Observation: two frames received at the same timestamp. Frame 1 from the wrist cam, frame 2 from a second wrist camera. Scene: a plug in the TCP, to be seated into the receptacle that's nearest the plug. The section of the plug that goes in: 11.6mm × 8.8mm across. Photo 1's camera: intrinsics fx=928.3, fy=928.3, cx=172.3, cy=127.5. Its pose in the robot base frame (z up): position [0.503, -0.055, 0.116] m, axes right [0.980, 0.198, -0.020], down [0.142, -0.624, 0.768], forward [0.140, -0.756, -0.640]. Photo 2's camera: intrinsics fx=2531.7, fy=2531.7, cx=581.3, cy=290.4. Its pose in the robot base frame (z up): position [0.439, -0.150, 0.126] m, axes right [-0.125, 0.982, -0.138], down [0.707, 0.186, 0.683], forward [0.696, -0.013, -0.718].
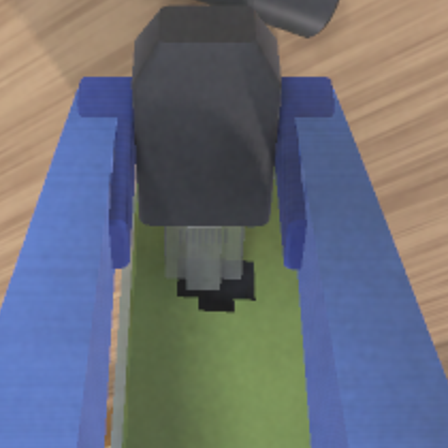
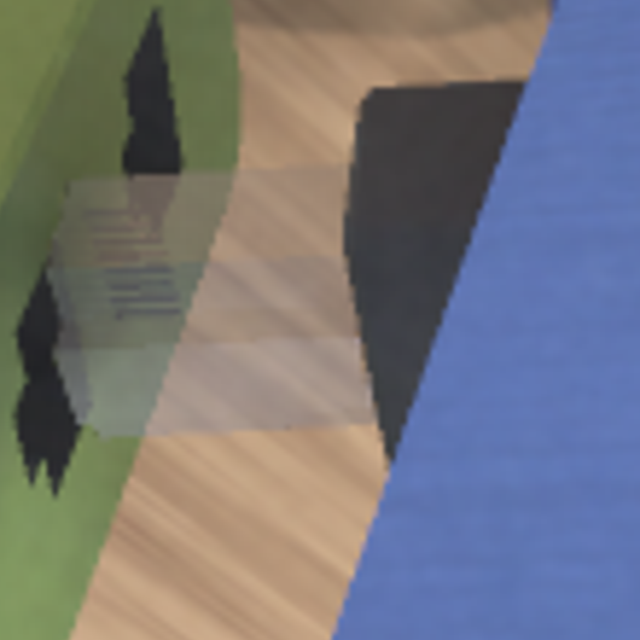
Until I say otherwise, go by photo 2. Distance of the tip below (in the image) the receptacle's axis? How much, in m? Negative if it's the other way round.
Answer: -0.0030
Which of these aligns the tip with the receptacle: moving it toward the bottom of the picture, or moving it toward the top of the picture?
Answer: down
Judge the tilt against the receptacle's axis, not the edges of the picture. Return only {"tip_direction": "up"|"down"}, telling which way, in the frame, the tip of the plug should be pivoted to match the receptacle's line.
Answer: {"tip_direction": "up"}
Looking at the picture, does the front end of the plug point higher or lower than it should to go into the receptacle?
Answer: lower
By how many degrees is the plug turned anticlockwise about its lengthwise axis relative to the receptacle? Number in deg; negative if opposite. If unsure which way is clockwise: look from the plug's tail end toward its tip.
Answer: 0
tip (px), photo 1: (203, 262)
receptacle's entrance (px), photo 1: (216, 278)
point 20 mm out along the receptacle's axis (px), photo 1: (230, 204)
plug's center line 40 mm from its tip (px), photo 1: (206, 63)
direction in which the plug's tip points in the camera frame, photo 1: [0.01, 0.73, 0.68]
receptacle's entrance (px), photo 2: (55, 369)
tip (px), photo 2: (79, 310)
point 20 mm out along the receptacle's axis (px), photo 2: (449, 406)
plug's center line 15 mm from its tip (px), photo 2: (376, 295)
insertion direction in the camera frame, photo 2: [-0.99, -0.09, 0.11]
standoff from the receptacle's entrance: 0.0009 m
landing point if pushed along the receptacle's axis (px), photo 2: (61, 309)
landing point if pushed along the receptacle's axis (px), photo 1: (202, 265)
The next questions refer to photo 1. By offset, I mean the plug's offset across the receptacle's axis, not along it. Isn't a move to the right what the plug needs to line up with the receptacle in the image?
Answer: Yes
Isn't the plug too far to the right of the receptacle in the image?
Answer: No
